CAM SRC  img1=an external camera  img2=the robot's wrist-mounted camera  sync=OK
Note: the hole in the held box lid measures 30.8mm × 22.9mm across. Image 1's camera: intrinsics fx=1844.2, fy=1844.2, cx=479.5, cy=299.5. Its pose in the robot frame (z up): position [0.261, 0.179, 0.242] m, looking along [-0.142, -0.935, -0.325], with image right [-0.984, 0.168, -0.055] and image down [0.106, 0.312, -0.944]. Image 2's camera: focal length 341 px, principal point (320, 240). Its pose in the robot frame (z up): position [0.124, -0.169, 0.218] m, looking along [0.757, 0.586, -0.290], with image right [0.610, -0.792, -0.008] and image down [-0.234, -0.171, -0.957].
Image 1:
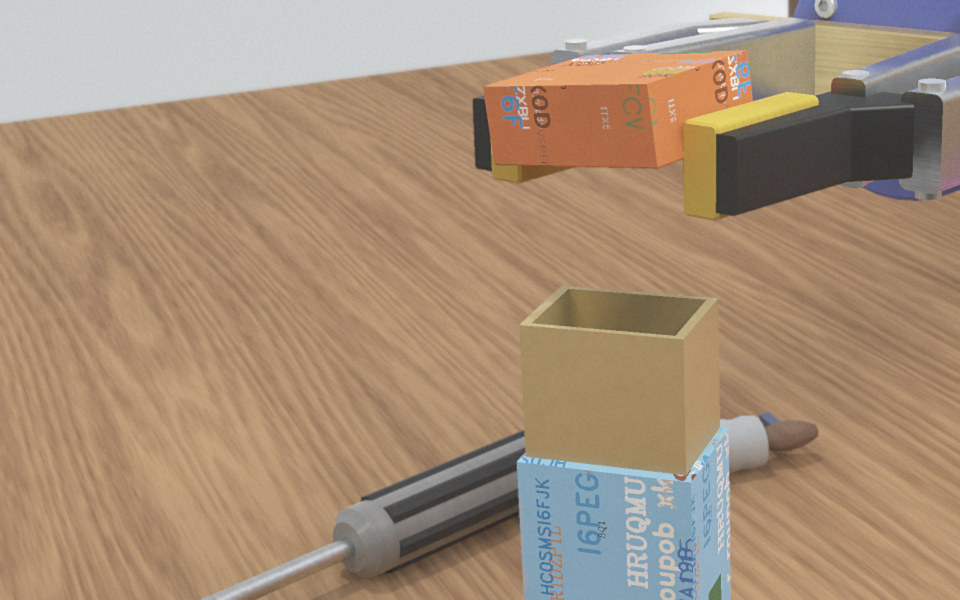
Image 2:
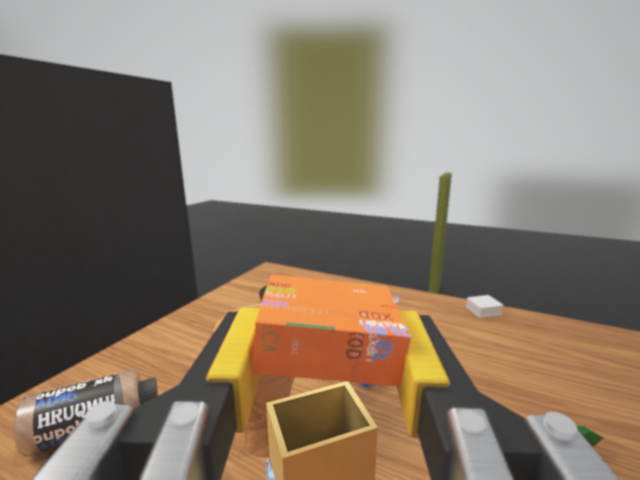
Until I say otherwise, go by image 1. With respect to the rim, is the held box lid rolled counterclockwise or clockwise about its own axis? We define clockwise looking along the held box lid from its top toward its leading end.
Clockwise
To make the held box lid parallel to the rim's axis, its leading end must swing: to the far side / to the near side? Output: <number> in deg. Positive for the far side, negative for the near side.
+4
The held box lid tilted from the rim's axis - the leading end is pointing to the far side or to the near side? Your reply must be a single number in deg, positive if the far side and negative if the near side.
-4
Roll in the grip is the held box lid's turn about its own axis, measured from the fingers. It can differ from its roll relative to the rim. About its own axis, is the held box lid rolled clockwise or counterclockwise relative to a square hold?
Counterclockwise
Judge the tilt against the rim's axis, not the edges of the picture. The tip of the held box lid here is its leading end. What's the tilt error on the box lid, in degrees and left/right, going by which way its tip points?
6° right
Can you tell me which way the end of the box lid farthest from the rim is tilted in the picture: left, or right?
Left
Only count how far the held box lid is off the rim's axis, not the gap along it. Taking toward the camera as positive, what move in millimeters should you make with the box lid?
5.0 mm
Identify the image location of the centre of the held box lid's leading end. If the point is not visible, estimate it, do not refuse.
(624, 148)
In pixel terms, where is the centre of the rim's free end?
(619, 311)
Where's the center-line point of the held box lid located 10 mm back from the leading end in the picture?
(616, 91)
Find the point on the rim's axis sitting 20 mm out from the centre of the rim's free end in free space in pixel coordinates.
(616, 200)
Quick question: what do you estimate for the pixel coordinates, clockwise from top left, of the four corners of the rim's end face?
(519, 324), (562, 285), (718, 298), (683, 339)
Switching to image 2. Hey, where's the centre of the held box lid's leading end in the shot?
(325, 346)
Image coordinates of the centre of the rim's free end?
(319, 414)
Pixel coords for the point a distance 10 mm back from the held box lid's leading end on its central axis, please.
(329, 314)
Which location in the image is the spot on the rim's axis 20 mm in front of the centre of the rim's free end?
(318, 360)
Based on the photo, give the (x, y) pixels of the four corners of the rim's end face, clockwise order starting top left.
(266, 403), (347, 381), (377, 427), (282, 458)
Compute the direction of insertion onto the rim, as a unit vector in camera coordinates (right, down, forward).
[0.01, 0.96, 0.29]
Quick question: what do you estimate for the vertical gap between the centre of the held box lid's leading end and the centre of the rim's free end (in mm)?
27.8
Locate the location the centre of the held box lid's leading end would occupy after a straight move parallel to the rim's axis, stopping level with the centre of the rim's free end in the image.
(325, 427)
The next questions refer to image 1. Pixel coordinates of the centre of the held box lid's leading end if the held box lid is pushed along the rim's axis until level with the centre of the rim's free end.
(628, 301)
